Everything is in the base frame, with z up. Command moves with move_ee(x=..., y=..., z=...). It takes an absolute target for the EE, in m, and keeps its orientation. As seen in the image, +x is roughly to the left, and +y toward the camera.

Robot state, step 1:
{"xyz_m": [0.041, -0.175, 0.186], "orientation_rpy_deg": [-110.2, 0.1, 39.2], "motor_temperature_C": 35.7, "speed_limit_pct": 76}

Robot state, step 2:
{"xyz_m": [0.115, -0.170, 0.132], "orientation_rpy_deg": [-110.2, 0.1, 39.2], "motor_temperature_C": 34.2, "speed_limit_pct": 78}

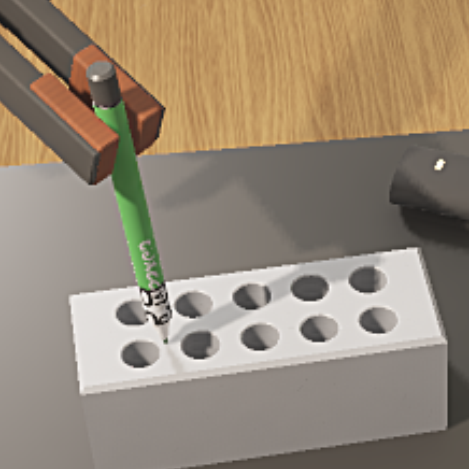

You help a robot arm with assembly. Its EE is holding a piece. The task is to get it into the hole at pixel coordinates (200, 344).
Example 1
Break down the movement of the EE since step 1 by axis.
[0.074, 0.005, -0.054]

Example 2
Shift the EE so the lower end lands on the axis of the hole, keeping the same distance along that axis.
move_ee(x=0.104, y=-0.167, z=0.132)

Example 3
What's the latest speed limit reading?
78%
